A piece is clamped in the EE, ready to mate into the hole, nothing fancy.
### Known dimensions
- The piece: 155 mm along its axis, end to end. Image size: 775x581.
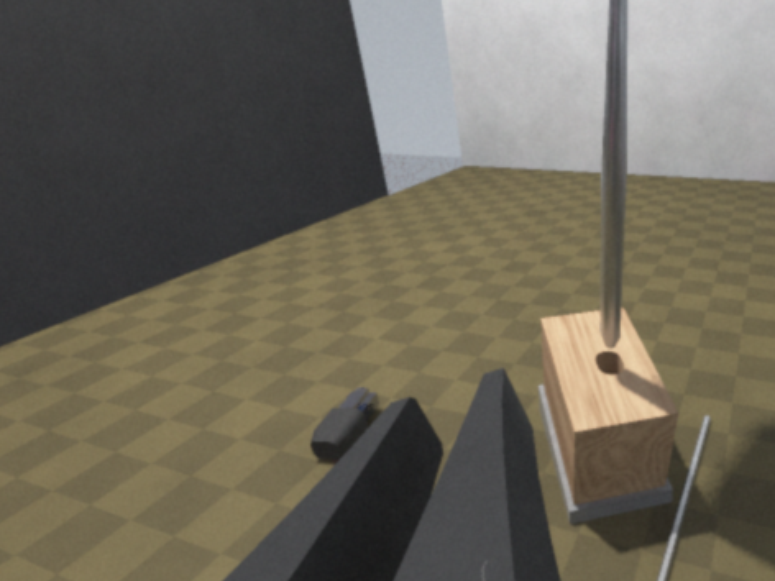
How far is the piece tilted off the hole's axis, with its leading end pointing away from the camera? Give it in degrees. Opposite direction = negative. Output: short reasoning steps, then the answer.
If it were straight, the piece would be seen about 50° from end-on
It's seen about 51° from end-on
Its back end leans 51 - 50 = 1° further from the camera, so its leading end points nearer to the camera
So: -1
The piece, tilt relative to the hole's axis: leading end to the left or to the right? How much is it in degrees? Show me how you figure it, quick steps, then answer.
Leading end at (609, 343)
50 mm back along its center line: (613, 201)
If it were straight, that would be at (618, 202)
The difference has a component of 4.9 px to the left
At about 3.66 px/mm, that's 4.9 / 3.66 = 1.3 mm
Its back end leans asin(1.3 / 50) = 1° that way, so its leading end points to the right
So: Right, 1°
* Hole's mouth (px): (609, 362)
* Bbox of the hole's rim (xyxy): [595, 350, 624, 374]
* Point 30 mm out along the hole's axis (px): (614, 290)
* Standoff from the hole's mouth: 10.8 mm
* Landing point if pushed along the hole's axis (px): (608, 367)
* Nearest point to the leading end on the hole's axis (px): (611, 338)
